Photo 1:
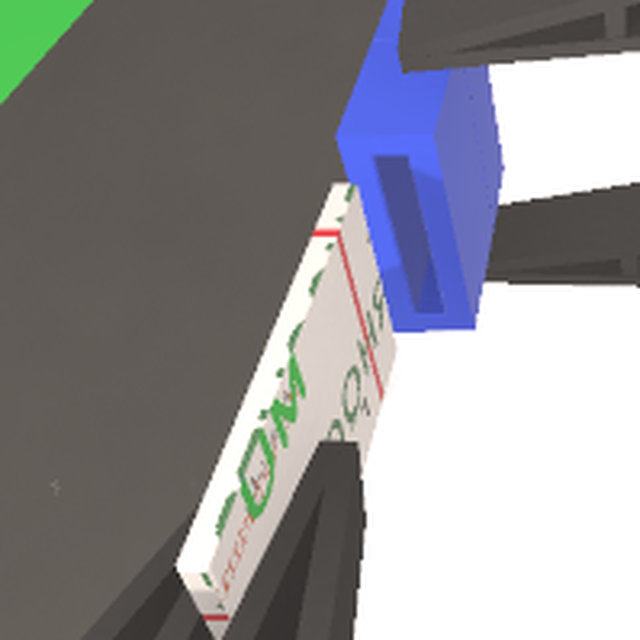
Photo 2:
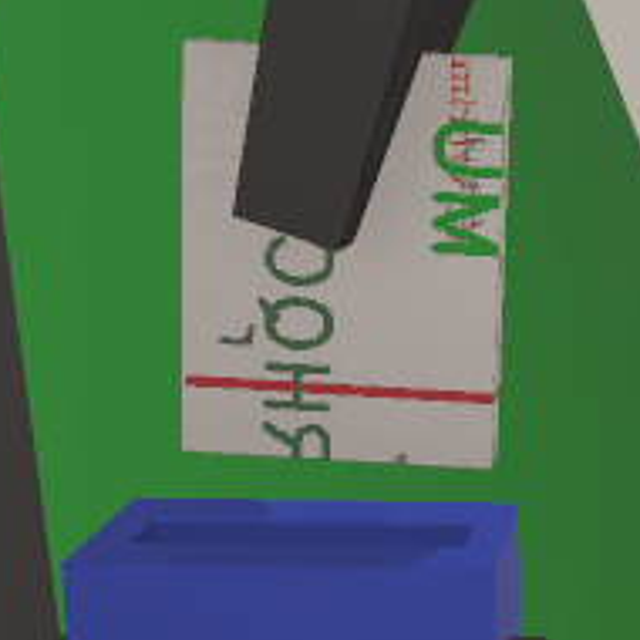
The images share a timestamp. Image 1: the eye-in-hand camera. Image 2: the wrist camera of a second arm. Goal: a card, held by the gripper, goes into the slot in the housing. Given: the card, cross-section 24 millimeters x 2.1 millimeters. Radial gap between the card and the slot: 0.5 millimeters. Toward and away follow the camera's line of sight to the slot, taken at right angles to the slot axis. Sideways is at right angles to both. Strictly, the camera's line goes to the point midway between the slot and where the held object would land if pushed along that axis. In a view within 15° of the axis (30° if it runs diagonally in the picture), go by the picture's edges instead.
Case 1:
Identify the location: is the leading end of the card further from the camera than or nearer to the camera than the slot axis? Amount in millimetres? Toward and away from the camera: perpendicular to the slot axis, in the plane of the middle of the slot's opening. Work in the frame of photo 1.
0.9 mm nearer

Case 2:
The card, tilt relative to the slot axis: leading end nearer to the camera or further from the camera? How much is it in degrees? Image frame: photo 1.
2° further

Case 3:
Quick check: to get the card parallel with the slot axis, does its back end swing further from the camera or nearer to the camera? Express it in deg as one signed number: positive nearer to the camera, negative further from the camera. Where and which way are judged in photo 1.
-2

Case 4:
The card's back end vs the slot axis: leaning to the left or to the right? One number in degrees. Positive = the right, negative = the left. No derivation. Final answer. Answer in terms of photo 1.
-2

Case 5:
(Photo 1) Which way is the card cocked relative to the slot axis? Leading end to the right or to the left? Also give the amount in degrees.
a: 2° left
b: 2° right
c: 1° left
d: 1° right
b

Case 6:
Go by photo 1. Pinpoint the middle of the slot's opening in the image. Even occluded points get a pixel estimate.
(411, 242)

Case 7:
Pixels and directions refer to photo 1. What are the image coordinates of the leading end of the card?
(368, 270)

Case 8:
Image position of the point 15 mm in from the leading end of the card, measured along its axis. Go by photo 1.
(318, 418)

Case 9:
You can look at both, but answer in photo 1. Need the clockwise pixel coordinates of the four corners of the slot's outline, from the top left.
(373, 157), (406, 157), (444, 315), (415, 315)

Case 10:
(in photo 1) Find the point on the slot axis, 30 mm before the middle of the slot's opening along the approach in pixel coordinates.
(324, 570)

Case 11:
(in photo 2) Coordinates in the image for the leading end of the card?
(341, 455)

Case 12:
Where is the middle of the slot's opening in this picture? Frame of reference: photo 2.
(303, 531)

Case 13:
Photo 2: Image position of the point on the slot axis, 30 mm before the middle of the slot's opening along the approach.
(289, 142)

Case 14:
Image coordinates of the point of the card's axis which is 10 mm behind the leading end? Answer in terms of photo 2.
(343, 332)

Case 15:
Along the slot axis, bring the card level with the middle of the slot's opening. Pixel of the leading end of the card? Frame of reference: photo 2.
(343, 512)

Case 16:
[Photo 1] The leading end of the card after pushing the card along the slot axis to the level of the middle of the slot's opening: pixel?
(380, 230)
